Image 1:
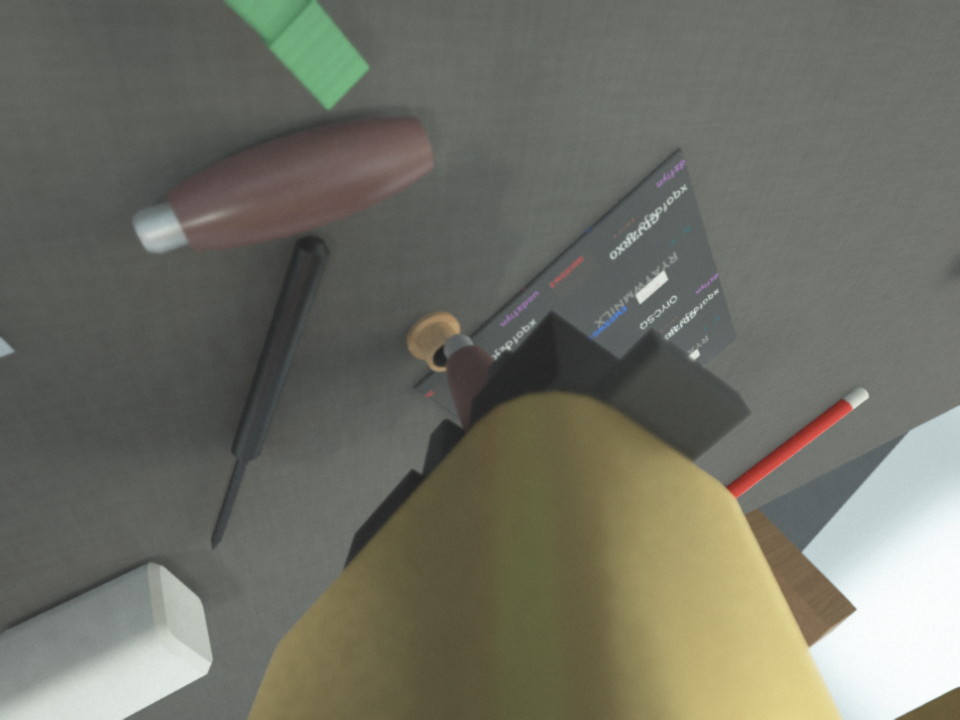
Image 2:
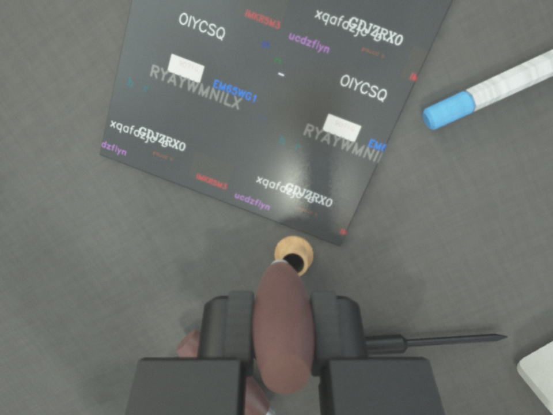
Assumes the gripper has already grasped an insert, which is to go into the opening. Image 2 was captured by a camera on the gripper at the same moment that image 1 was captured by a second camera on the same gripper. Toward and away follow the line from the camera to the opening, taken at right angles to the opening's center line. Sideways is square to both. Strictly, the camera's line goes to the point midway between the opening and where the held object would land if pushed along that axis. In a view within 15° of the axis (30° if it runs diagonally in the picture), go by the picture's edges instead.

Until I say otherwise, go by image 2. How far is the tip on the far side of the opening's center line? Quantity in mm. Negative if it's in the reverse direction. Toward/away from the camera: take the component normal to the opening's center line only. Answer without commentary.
2
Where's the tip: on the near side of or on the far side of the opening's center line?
far side
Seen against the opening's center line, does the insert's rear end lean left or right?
right
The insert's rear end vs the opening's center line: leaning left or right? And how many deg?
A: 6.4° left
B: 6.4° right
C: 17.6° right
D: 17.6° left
B
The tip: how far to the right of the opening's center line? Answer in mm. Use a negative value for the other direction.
-5
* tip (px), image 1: (455, 342)
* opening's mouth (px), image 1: (447, 355)
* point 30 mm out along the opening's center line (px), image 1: (504, 435)
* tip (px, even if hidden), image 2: (279, 266)
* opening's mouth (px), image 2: (292, 263)
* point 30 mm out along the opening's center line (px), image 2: (287, 309)
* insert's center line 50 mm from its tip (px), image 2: (285, 368)
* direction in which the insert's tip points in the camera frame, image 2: [-0.01, -0.27, 0.96]
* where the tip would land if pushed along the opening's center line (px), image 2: (280, 265)
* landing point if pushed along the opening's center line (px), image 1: (453, 340)
